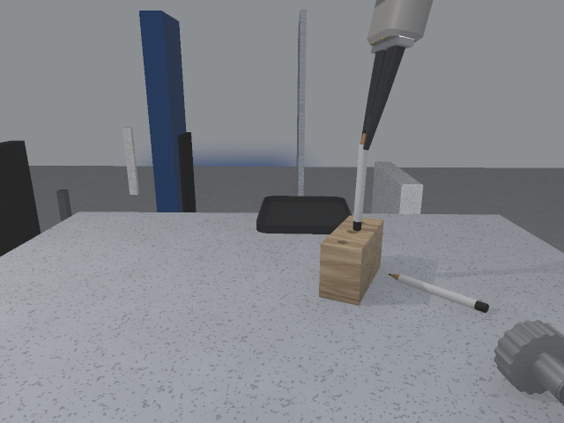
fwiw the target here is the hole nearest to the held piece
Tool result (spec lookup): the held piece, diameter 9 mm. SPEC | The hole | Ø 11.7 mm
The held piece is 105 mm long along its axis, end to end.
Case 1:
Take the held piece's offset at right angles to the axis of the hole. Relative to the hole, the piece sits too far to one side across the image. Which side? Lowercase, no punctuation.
right
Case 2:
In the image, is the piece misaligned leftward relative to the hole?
No
